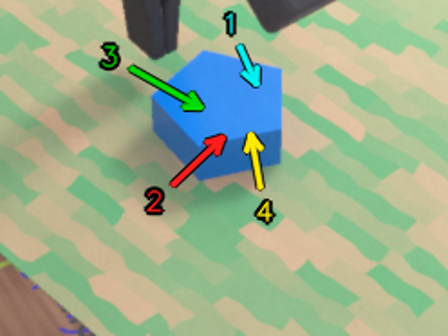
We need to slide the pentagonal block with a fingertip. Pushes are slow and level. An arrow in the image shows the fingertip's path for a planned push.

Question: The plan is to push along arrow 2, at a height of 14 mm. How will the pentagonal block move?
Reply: It slides, and turns counterclockwise by about 10° (seen from above).
